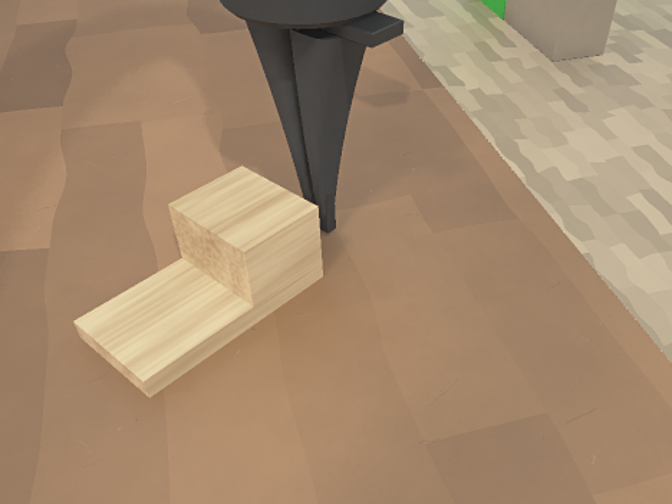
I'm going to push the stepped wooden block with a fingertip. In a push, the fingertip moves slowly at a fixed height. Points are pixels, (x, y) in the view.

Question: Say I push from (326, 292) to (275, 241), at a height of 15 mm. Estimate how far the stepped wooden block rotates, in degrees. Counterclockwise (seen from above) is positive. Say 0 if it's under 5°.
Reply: 28
